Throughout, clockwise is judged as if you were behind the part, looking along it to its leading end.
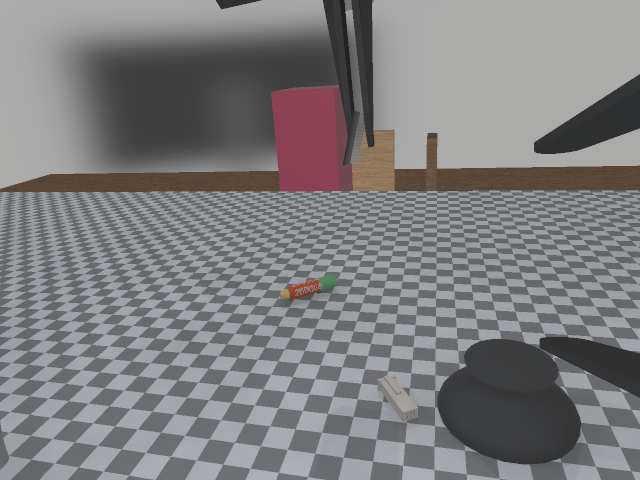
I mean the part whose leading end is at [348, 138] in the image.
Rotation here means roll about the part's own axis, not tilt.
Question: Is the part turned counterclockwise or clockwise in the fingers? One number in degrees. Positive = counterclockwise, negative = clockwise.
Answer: +20

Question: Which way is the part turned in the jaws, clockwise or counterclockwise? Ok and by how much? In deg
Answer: Counterclockwise, 20°
